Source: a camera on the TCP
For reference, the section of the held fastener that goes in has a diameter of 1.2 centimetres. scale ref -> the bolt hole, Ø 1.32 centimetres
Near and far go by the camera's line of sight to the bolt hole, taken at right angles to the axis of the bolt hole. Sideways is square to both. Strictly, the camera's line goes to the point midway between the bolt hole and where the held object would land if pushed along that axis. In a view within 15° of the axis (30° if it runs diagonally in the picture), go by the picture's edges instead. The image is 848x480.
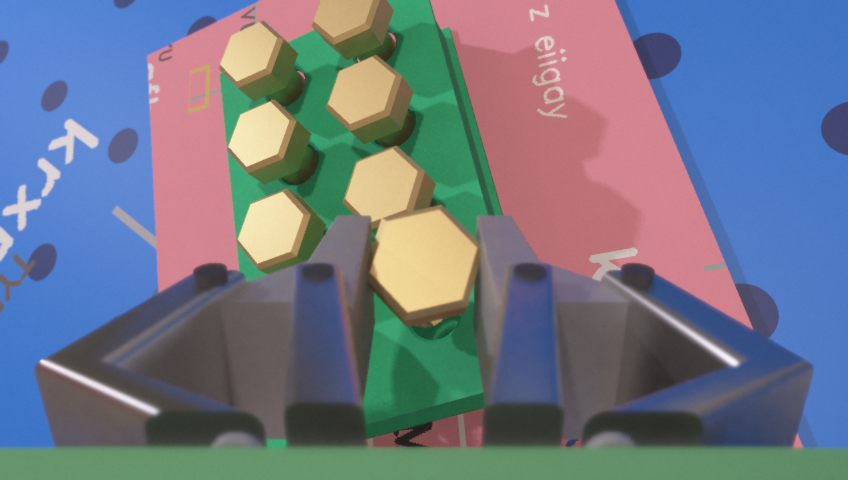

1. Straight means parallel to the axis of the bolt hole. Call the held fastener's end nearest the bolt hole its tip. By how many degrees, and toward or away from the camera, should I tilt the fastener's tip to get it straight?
19 degrees, toward the camera.
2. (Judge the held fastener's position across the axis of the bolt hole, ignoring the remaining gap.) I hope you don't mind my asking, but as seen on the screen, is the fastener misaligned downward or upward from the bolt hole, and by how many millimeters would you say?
Upward, 0.8 mm
